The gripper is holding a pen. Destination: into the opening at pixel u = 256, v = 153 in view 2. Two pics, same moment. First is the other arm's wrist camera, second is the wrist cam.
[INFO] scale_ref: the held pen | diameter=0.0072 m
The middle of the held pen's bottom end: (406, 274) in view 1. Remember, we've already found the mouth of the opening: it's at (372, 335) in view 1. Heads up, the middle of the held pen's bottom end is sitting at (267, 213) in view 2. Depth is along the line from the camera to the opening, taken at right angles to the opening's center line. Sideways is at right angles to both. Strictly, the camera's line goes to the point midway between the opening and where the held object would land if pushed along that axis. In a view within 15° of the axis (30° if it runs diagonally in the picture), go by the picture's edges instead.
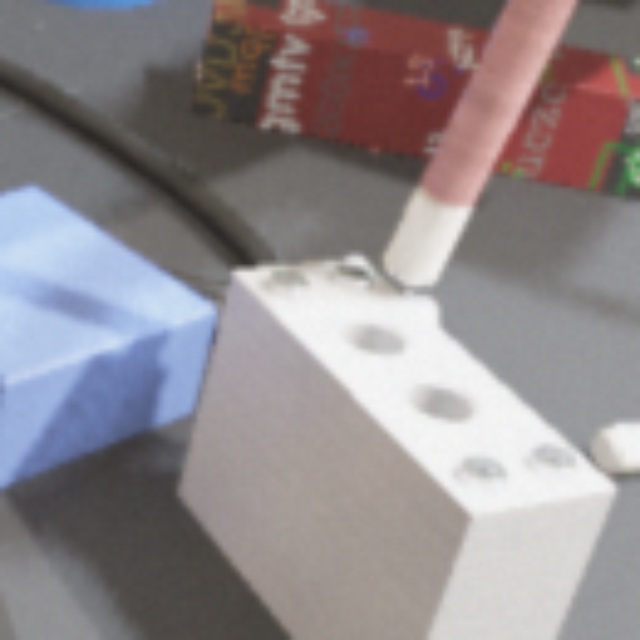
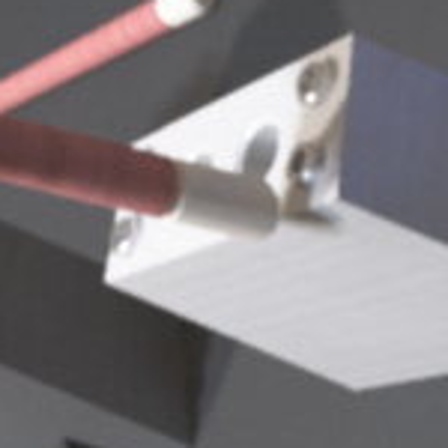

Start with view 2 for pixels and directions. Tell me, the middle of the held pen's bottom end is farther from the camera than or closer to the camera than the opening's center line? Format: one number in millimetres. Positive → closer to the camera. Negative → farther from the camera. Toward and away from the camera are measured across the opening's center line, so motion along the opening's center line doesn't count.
12.8
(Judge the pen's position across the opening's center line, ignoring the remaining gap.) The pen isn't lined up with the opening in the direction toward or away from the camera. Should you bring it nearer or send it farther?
Farther
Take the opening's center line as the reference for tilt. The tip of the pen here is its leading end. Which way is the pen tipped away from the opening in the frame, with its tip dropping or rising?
rising
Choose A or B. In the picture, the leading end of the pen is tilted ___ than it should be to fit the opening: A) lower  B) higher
B
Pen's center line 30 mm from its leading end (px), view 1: (503, 77)
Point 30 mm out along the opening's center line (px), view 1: (435, 129)
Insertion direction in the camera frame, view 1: [-0.11, 0.84, 0.53]
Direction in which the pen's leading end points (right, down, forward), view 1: [-0.26, 0.83, 0.50]
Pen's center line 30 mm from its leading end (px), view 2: (19, 151)
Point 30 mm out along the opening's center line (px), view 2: (33, 57)
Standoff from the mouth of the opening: 2.6 mm
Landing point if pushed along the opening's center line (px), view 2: (288, 222)
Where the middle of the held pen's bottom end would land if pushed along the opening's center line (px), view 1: (401, 291)
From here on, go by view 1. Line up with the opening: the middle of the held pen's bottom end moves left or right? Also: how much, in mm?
Left, 1.9 mm
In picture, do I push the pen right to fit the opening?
No
